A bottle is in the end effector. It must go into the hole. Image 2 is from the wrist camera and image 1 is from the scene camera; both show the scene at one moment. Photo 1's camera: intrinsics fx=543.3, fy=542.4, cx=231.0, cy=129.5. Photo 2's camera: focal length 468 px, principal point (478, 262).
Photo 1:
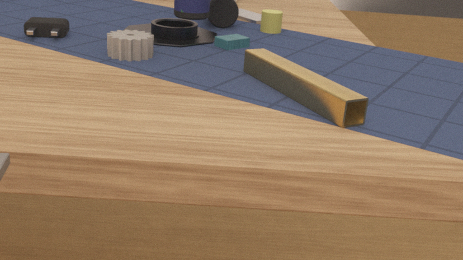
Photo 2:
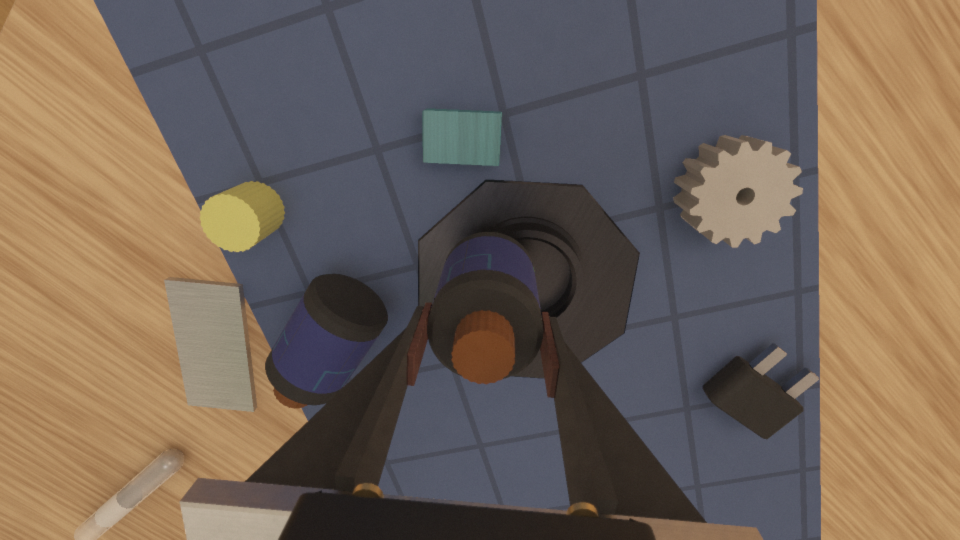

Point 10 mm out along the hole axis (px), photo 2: (527, 294)
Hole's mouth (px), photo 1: (174, 22)
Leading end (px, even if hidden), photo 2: (488, 272)
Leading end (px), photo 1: (191, 16)
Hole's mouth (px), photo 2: (526, 284)
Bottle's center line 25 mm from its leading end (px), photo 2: (487, 300)
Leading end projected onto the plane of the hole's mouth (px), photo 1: (191, 23)
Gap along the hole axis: 6.5 mm
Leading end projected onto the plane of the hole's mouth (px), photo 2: (489, 266)
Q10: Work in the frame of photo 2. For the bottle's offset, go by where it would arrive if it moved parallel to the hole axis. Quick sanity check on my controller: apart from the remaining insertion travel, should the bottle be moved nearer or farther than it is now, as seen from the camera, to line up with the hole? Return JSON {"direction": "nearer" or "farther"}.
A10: {"direction": "farther"}
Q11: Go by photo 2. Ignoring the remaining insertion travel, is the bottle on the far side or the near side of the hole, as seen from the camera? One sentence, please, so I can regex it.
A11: It is on the near side.
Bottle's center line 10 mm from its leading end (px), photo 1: (191, 7)
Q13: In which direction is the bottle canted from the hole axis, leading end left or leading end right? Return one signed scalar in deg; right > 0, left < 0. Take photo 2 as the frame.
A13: 0
